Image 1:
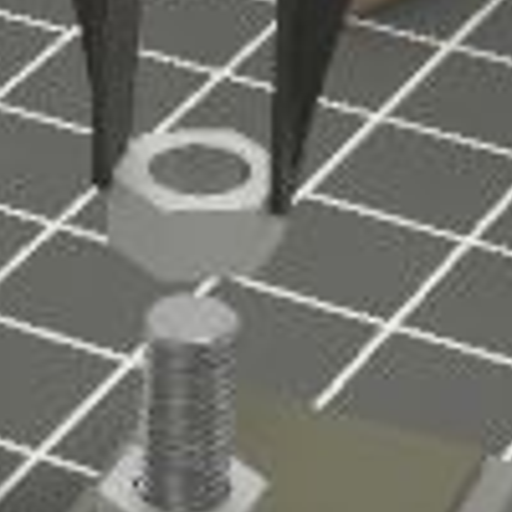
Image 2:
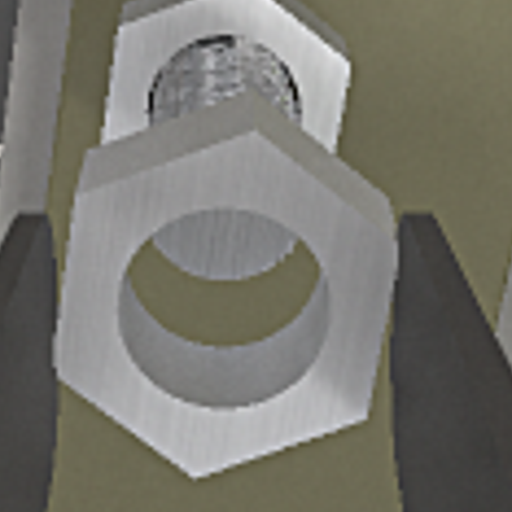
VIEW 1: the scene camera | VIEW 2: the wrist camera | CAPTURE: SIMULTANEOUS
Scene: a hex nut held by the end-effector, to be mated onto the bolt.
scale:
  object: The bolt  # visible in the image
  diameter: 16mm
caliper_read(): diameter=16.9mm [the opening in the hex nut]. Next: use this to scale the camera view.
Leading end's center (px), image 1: x=196, y=240
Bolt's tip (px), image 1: x=192, y=316
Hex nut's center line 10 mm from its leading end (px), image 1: x=198, y=188
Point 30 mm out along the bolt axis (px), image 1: x=200, y=162
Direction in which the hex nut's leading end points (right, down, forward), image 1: [0.02, 0.84, 0.55]
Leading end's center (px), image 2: x=224, y=255
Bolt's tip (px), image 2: x=224, y=204
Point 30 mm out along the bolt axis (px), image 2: x=223, y=316
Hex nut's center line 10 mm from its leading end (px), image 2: x=223, y=295
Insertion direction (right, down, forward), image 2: [0.00, -0.36, 0.93]
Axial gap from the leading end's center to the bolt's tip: 15 mm
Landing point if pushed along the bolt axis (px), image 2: x=224, y=204
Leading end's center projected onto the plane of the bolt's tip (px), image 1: x=192, y=316
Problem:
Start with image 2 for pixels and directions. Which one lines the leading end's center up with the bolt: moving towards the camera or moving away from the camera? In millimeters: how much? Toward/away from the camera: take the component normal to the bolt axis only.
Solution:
0 mm
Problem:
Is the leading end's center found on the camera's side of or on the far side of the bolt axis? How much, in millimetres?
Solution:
0 mm
